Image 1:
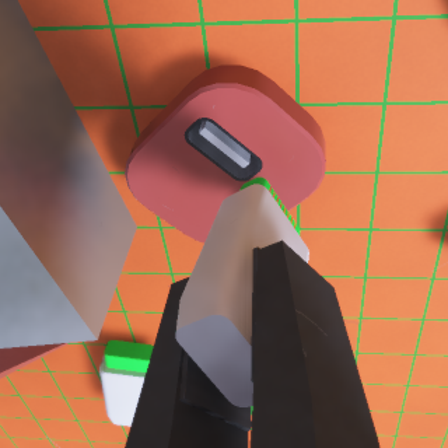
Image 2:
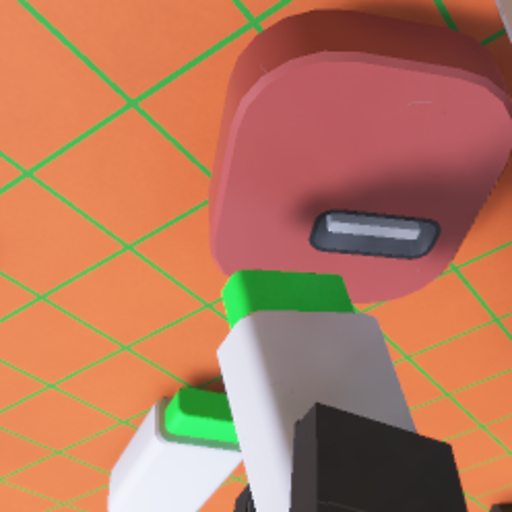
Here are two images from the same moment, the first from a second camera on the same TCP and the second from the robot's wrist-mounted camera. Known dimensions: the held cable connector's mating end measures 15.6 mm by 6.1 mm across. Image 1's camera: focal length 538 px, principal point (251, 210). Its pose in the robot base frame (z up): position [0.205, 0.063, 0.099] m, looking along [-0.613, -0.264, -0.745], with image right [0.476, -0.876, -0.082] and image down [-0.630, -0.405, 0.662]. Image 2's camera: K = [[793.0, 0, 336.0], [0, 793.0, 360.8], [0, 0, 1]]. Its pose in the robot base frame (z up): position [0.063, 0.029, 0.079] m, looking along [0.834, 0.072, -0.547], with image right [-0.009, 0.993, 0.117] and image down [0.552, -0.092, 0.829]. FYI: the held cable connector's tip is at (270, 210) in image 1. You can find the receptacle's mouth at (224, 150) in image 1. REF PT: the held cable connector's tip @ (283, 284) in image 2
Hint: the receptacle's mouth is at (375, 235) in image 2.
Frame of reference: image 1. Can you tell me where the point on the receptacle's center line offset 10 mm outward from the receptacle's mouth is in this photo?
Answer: (218, 180)
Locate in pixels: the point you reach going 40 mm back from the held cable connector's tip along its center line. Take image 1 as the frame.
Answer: (233, 352)
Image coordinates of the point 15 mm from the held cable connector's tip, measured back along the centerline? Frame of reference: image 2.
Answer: (315, 391)
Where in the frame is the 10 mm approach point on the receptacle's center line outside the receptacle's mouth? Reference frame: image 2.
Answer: (386, 294)
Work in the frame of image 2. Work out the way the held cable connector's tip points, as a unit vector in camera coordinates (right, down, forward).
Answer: [-0.28, -0.87, 0.41]
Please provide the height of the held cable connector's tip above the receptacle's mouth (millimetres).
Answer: 8.7 mm
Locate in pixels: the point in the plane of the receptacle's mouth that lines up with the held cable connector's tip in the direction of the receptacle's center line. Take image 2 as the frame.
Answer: (277, 232)
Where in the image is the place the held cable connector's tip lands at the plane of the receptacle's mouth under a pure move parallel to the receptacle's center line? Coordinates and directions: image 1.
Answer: (273, 183)
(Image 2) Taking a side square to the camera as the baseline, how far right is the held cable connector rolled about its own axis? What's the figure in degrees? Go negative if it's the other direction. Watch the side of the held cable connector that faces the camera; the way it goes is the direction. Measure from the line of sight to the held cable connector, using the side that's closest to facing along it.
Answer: 34.1
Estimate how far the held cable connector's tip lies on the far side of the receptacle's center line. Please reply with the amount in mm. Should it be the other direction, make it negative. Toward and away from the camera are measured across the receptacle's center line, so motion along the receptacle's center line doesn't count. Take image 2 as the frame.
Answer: -3.3
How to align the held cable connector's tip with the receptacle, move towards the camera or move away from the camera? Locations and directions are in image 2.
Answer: Away
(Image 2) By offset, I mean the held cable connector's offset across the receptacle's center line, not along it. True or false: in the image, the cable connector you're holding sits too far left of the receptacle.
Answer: True
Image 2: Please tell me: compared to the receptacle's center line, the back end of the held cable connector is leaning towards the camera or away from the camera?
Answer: Away
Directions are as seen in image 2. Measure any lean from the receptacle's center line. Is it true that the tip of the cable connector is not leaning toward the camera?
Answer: No
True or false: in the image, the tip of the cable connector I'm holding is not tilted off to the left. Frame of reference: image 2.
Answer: False
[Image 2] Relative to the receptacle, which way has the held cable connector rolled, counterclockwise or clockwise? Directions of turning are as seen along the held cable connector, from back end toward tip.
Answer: Clockwise
